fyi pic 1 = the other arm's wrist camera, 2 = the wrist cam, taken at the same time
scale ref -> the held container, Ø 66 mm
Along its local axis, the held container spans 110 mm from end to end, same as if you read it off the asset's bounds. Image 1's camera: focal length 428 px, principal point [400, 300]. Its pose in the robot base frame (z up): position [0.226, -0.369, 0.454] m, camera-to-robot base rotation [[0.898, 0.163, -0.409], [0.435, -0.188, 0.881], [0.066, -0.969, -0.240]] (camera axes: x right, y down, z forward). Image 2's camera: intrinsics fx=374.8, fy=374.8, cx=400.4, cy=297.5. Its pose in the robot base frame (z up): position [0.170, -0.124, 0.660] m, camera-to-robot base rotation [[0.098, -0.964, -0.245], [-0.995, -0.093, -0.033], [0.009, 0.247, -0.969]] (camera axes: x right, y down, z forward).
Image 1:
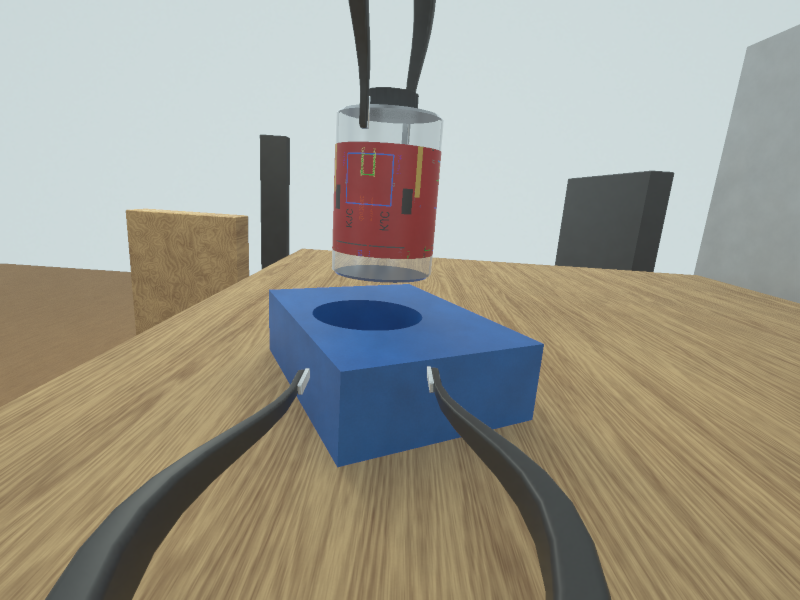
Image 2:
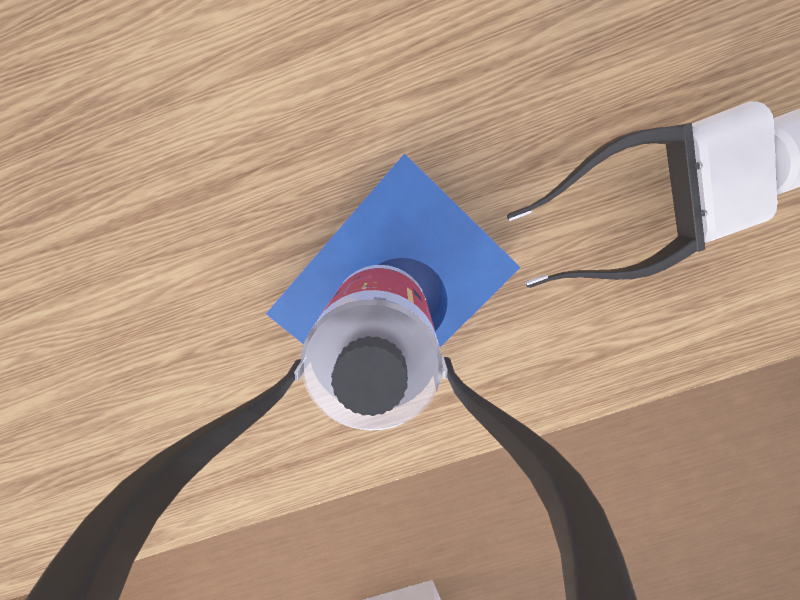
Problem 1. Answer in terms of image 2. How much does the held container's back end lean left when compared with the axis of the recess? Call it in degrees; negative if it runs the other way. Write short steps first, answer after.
Leading end at [380, 310]
50 mm back along its center line: [376, 333]
If it were straight, that would be at [376, 333]
The difference has a component of 0.0 px left
At about 1.71 px/mm, that's 0.0 / 1.71 = 0.0 mm
Its back end leans asin(0.0 / 50) = 0° that way
Answer: 0
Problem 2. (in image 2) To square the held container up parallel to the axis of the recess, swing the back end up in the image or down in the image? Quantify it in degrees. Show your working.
Leading end at [380, 310]
50 mm back along its center line: [376, 333]
If it were straight, that would be at [376, 333]
The difference has a component of 0.0 px down in the image
At about 1.62 px/mm, that's 0.0 / 1.62 = 0.0 mm
Its back end leans asin(0.0 / 50) = 0° that way
Answer: 0°
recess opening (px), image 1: [367, 313]
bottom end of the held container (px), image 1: [381, 272]
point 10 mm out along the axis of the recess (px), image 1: [368, 298]
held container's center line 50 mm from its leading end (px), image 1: [385, 196]
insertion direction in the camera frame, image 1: [-0.07, 0.97, 0.24]
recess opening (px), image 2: [402, 303]
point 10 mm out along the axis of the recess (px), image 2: [402, 306]
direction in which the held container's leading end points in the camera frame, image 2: [-0.01, -0.25, 0.97]
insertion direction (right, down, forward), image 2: [-0.01, -0.25, 0.97]
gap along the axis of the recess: 24.7 mm
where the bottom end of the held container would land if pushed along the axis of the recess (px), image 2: [382, 301]
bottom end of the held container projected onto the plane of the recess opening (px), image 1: [379, 308]
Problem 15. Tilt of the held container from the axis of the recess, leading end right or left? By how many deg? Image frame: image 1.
0°
